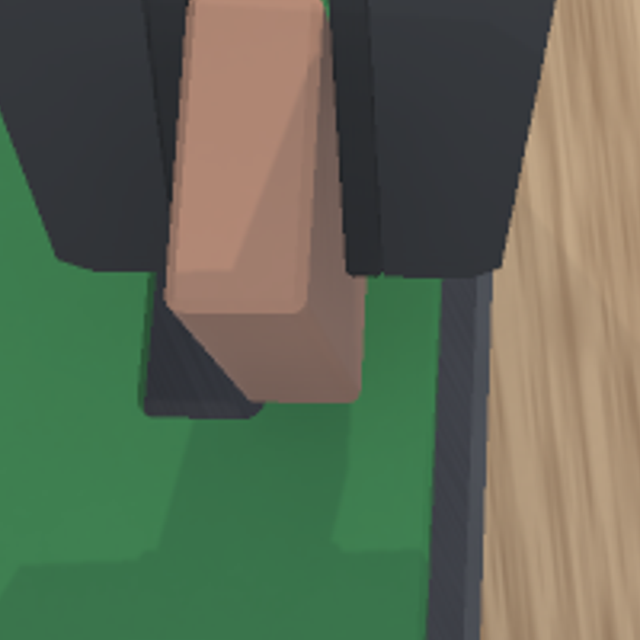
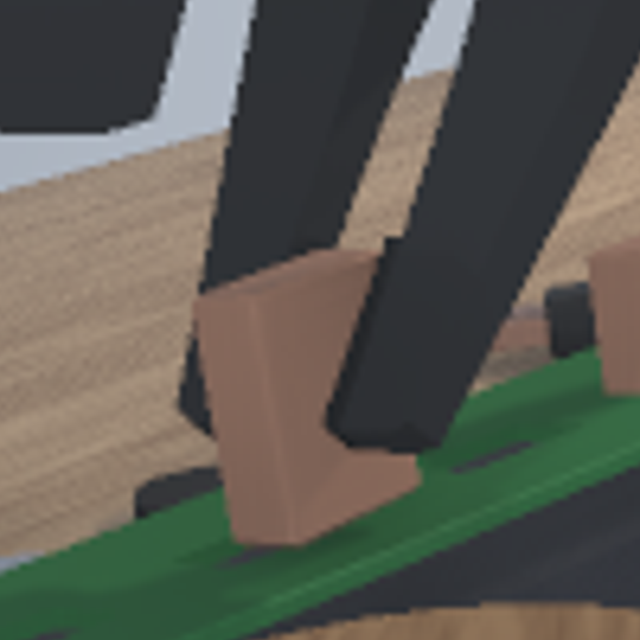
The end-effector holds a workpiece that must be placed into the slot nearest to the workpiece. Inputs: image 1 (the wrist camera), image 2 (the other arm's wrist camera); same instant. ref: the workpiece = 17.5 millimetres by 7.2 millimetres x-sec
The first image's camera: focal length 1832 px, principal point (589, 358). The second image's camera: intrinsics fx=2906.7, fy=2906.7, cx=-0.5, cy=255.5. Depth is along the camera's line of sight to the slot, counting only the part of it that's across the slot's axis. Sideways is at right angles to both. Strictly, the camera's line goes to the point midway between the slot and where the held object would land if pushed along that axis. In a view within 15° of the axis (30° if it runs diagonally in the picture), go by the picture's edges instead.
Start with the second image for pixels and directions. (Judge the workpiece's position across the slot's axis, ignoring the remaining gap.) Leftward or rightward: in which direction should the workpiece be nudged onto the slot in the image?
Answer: Leftward
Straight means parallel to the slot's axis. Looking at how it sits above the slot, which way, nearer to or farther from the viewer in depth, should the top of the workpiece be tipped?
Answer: Away from the viewer
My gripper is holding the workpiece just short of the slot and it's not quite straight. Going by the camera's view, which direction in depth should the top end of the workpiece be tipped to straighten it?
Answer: Away from the camera
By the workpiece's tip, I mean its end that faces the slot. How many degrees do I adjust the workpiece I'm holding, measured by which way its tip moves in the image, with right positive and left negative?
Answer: -1.5°
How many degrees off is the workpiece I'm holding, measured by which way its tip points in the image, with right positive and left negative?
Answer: 1.5°
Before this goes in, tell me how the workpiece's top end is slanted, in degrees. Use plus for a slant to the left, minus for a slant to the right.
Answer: +1.5°
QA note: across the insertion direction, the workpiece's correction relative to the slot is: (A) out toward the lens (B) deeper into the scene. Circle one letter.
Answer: B
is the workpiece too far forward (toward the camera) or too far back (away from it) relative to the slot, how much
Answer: too far forward, 4.3 mm
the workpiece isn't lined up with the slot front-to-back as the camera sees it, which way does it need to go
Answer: back, away from the camera
